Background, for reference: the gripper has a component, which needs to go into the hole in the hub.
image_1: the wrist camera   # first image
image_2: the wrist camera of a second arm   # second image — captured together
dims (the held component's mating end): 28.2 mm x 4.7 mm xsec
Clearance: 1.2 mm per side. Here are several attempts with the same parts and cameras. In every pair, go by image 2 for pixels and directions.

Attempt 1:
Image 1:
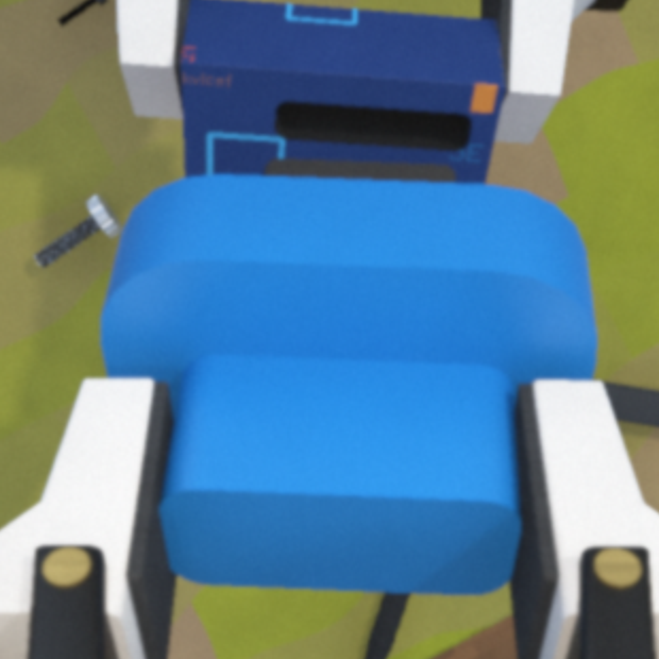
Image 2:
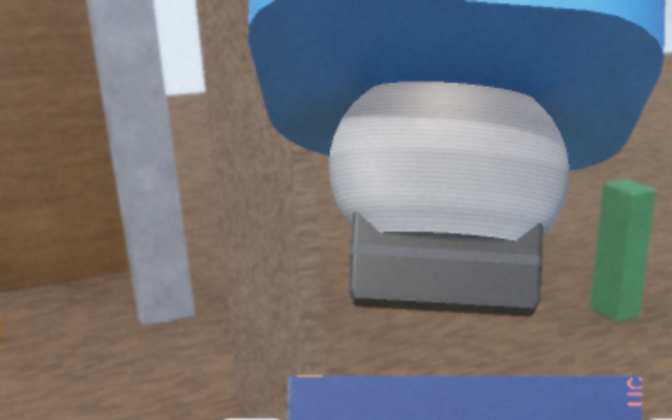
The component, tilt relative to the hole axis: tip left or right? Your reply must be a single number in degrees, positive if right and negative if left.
-2

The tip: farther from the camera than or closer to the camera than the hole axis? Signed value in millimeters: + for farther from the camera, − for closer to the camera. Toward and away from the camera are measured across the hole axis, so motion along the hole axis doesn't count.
-1

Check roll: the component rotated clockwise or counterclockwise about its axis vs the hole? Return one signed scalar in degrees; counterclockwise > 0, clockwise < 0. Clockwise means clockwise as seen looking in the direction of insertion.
4

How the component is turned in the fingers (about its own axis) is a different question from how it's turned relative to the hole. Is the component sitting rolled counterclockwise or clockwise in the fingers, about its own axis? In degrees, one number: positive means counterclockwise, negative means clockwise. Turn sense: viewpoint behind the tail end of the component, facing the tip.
0

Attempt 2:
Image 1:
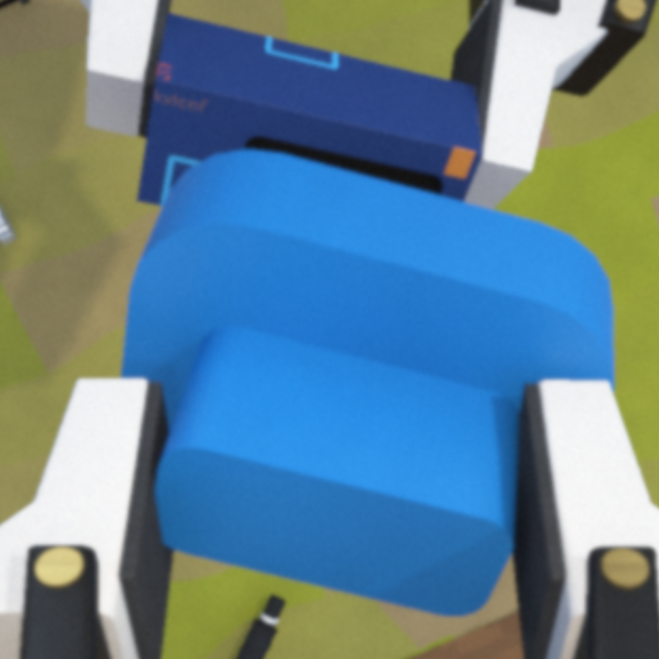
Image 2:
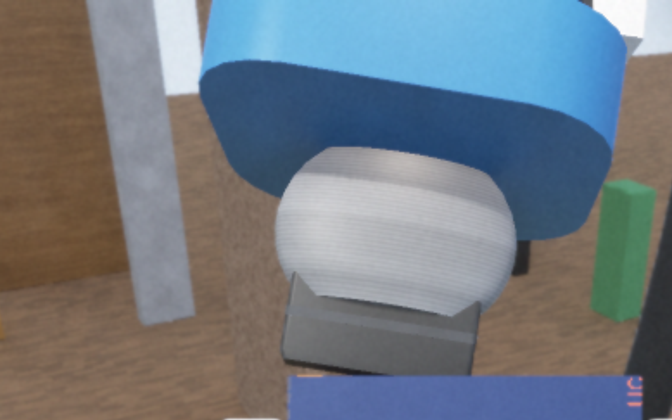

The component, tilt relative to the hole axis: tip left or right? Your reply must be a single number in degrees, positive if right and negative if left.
-8

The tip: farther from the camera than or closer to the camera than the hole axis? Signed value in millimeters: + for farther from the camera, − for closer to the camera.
1

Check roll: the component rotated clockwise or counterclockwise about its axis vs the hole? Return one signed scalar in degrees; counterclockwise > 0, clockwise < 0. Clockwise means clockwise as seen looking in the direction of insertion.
3

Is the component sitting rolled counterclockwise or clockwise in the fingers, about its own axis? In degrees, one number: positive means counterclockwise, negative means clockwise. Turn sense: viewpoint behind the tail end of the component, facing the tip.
-12

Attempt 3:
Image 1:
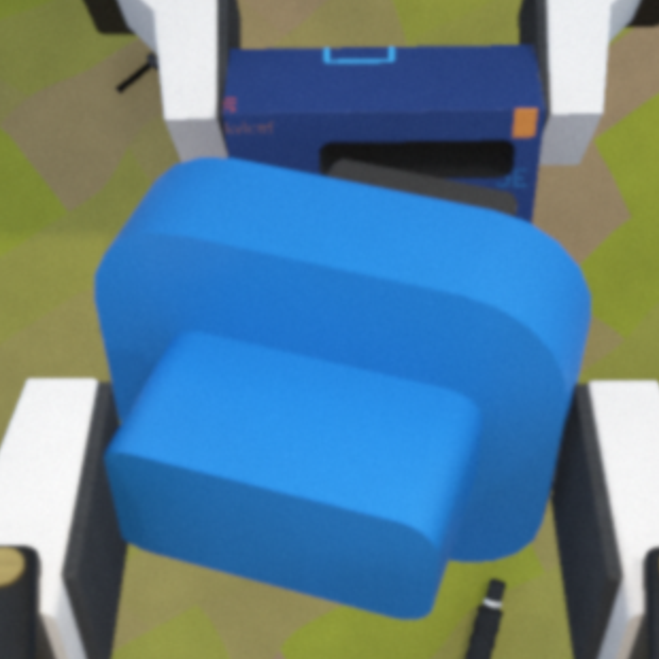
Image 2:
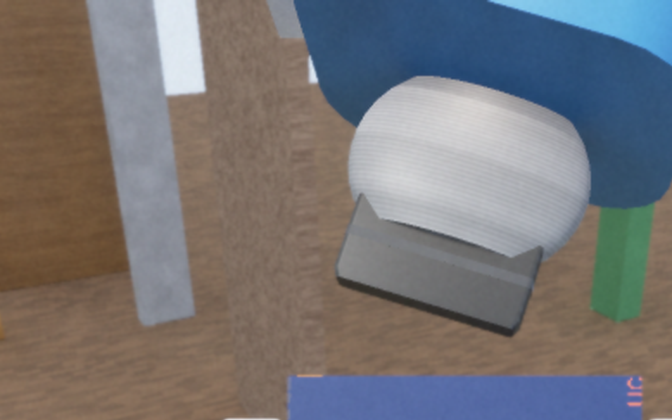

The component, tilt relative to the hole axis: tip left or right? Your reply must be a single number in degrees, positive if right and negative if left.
-18

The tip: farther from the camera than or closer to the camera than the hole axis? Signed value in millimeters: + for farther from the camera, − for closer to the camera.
-3

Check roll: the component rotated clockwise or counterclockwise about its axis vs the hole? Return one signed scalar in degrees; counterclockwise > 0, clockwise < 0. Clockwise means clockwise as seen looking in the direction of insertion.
-1

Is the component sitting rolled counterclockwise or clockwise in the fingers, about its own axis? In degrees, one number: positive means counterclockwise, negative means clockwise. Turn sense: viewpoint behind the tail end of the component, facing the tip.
0

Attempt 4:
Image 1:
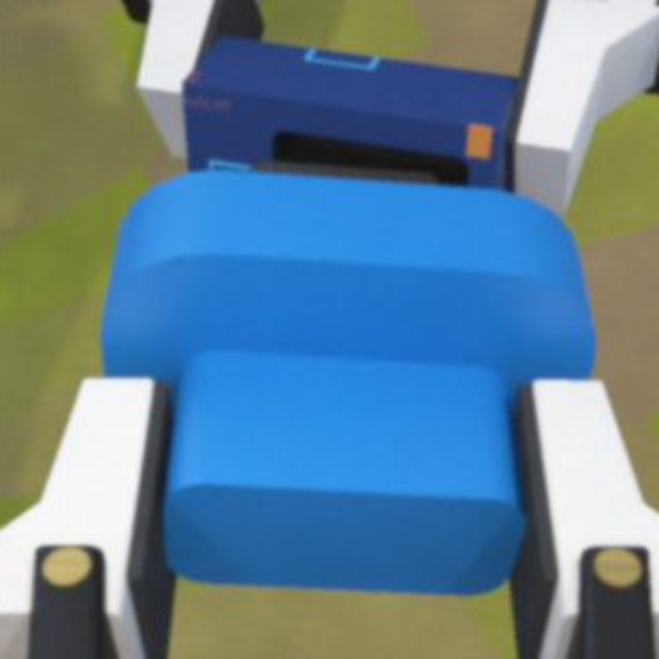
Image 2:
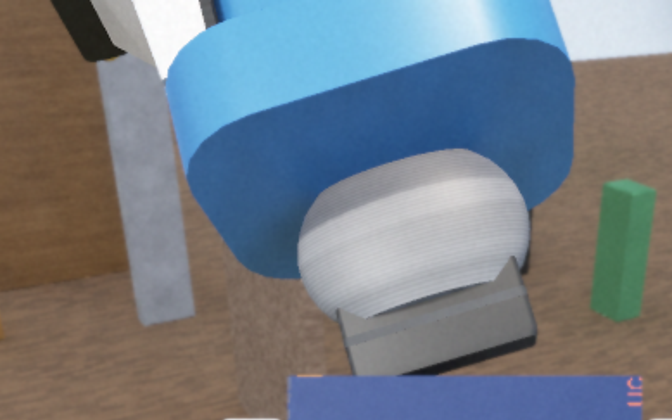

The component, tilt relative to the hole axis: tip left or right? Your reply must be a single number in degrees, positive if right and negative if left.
15

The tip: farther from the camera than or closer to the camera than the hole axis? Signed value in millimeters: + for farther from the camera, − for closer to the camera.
1

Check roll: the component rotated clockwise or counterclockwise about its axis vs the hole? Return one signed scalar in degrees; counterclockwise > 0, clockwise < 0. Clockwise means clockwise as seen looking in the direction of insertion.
-5

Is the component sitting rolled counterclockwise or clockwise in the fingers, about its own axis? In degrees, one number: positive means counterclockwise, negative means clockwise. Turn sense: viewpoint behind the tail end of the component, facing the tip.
-5

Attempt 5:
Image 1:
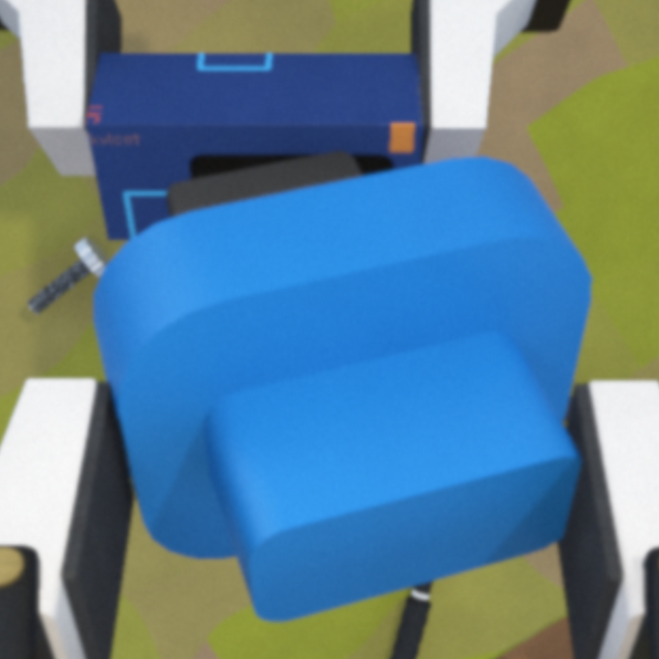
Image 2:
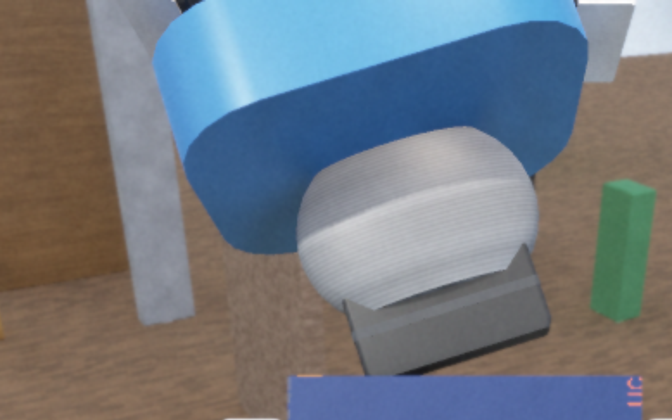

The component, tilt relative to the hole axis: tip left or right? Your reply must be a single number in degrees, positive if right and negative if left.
18

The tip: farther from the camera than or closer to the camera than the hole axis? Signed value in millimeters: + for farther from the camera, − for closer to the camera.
-2

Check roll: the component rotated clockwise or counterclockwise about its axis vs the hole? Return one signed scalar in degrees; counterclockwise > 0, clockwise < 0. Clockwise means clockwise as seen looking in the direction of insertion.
0

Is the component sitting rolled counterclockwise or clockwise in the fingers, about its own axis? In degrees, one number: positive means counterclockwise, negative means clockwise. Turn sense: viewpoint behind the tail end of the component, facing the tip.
0

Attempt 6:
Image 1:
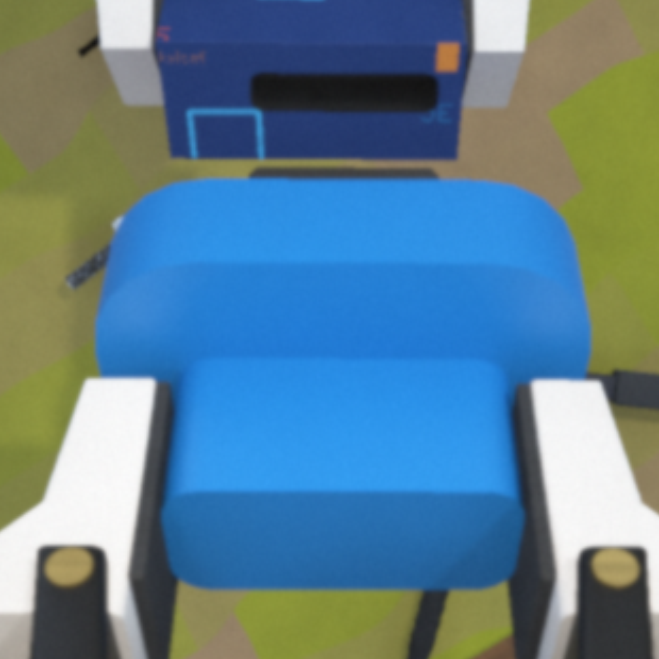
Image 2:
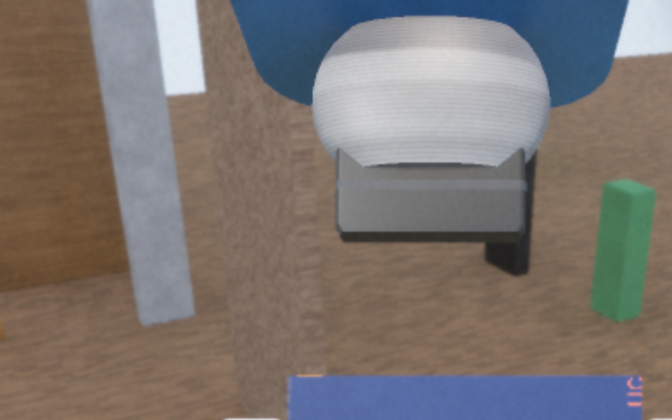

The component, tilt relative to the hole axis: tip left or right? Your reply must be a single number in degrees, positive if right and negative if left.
0

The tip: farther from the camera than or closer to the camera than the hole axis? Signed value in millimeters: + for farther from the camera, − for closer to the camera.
0

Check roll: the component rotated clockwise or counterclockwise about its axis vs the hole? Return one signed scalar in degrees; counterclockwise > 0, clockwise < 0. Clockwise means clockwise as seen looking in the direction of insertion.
0

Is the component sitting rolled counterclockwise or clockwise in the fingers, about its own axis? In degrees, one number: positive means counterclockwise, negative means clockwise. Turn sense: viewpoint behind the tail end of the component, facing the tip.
0
